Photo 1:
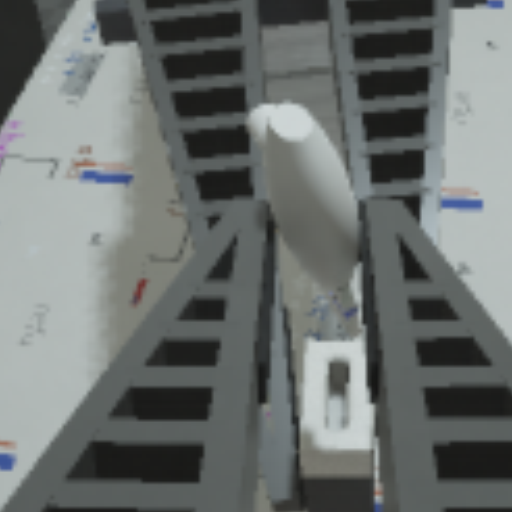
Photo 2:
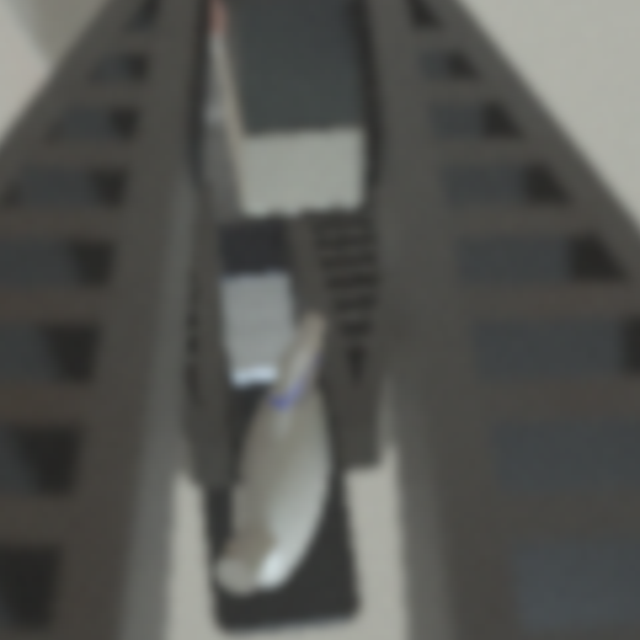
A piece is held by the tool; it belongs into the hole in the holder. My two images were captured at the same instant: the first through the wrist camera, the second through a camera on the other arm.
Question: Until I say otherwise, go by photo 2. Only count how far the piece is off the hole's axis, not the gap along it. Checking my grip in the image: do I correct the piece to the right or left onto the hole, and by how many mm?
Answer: Left, 1 mm
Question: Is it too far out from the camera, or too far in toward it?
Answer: Too far out from the camera, 3 mm.
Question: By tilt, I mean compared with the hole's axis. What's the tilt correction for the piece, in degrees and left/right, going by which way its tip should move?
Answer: 7° left
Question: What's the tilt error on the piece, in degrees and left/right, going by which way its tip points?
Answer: 7° right
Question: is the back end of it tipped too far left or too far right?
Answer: left
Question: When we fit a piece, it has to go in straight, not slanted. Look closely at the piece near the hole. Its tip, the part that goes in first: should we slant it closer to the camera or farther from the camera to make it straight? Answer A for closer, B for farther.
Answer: A
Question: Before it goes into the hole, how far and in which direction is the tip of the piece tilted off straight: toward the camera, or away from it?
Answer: 4° away from the camera
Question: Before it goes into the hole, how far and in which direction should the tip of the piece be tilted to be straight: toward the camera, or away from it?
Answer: 4° toward the camera
